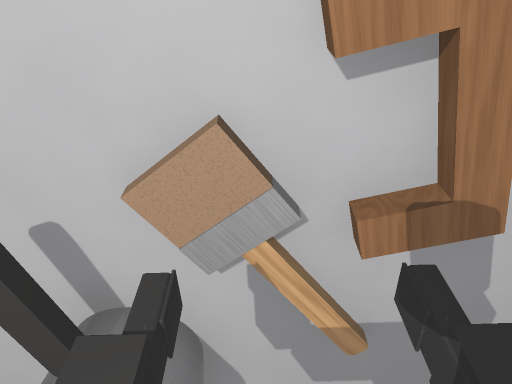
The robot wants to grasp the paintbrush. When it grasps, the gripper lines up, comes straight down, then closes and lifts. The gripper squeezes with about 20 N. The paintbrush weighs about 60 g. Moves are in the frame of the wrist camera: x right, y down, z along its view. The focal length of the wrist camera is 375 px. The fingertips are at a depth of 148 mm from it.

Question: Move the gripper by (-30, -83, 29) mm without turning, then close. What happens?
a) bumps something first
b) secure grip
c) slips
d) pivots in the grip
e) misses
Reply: e

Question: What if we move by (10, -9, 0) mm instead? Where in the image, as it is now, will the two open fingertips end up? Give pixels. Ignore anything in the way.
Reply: (205, 266) and (423, 259)

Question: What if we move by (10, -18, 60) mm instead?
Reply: (219, 226) and (374, 221)

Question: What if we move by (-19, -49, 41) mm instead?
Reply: (159, 170) and (329, 164)

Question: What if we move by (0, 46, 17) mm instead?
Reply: (187, 383) and (382, 377)

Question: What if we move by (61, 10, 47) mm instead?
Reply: (315, 284) and (481, 279)

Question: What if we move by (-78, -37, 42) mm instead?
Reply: (42, 193) and (211, 187)

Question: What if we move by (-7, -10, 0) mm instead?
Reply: (161, 262) and (379, 255)
